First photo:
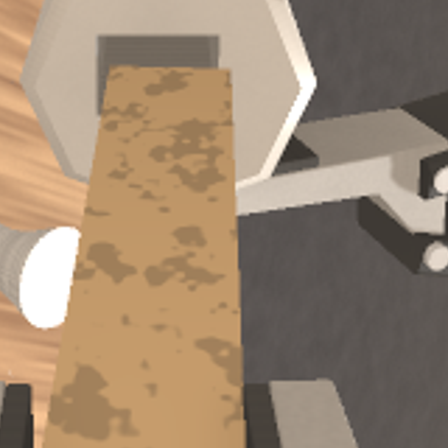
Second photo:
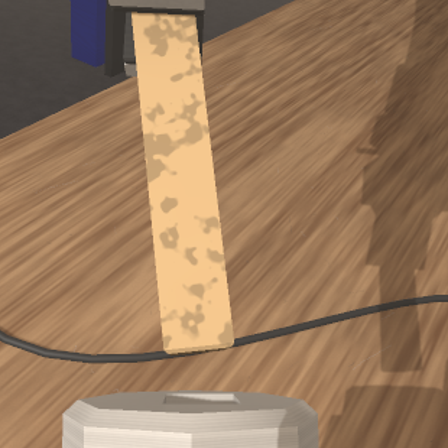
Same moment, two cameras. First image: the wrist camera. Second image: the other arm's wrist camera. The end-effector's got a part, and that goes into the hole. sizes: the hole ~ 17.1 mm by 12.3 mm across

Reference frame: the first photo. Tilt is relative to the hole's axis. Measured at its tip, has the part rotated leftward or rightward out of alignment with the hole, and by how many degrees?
Rightward, 3°
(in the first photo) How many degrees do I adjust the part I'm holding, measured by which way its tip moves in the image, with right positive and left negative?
-3°
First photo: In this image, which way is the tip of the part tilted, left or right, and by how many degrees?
Right, 3 degrees
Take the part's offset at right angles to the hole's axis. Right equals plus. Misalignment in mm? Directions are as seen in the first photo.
2 mm
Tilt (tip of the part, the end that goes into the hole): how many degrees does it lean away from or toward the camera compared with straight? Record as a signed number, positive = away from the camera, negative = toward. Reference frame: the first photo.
-6°
